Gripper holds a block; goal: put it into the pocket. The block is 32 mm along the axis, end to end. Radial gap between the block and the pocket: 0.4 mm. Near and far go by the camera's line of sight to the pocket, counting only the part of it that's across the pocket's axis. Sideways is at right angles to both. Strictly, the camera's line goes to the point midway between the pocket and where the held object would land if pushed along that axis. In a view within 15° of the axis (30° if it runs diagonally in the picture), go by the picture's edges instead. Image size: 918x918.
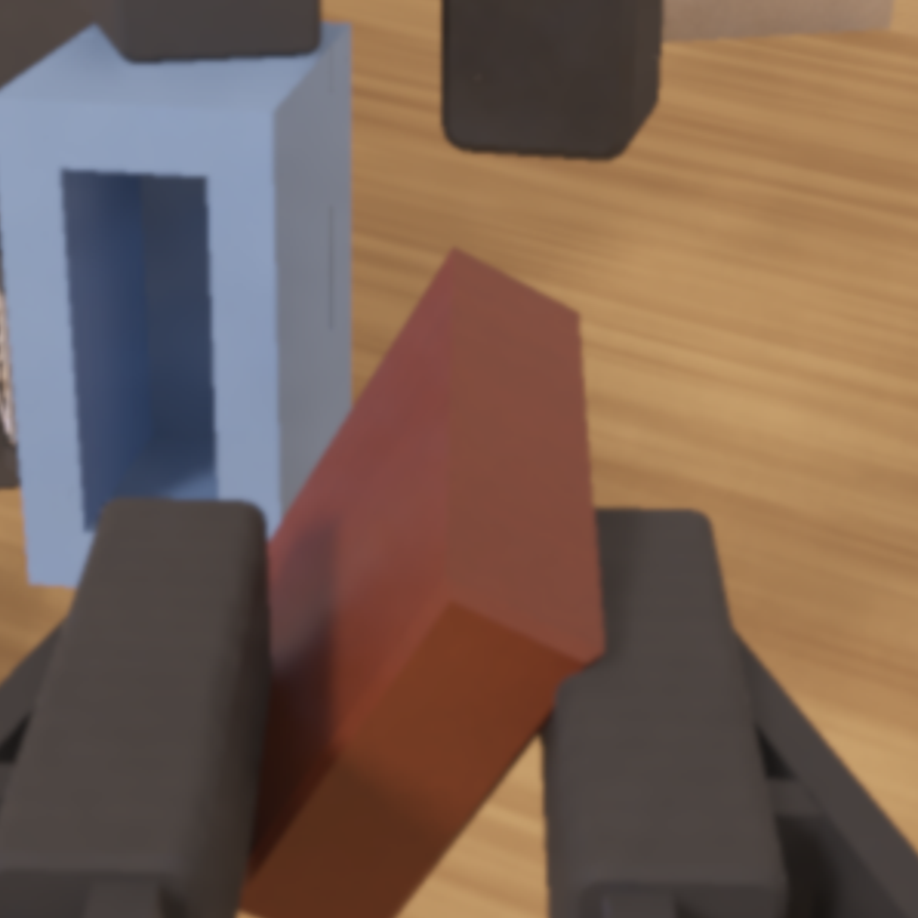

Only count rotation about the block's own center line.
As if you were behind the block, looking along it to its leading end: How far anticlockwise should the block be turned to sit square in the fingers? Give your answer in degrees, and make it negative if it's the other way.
29
